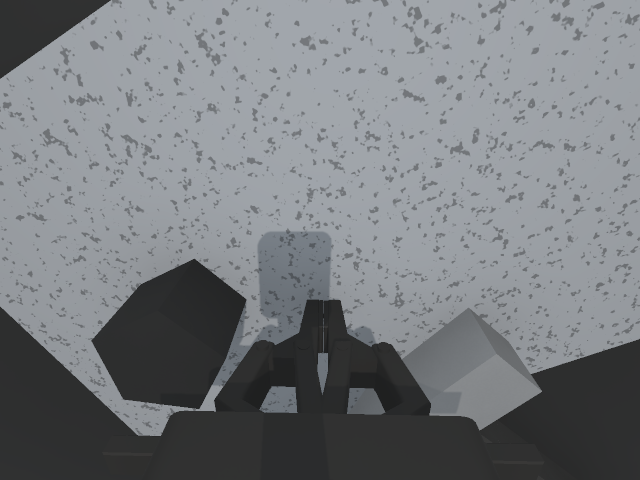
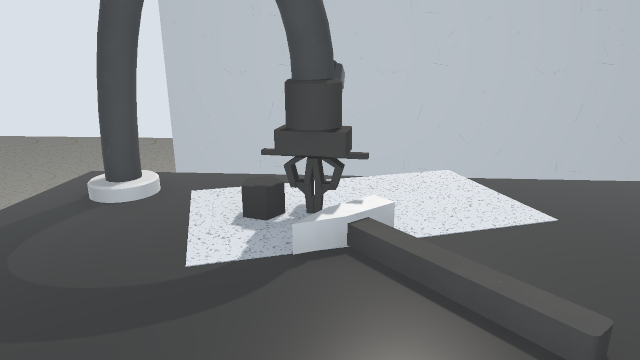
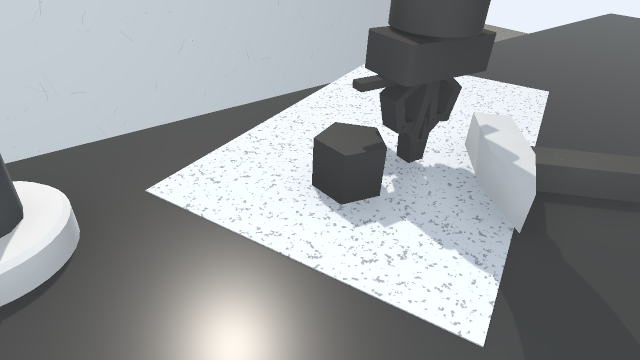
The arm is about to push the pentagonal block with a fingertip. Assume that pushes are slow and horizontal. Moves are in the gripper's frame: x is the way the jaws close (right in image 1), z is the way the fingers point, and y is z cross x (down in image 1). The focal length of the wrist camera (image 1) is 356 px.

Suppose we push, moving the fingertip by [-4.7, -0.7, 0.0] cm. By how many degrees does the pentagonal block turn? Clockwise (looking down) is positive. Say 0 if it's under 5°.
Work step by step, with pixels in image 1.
The push goes from [323, 312] to [220, 298].
In image 1, it goes mostly left.
The center of mass is at [178, 332]. Projected to the push's height, it's at [189, 313].
The push's line passes above the center of mass.
Pushing left, above the center of mass, turns it counterclockwise.
Answer: -35
